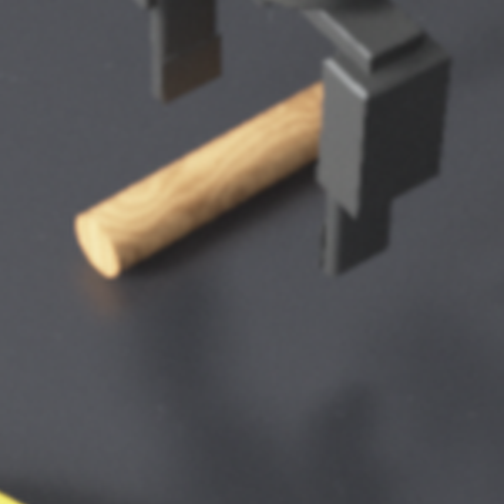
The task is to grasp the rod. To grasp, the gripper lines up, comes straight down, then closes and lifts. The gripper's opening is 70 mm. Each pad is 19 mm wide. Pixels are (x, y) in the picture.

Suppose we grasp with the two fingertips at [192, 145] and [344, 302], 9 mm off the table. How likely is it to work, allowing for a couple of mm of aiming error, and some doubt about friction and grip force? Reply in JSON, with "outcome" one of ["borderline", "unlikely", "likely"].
{"outcome": "likely"}
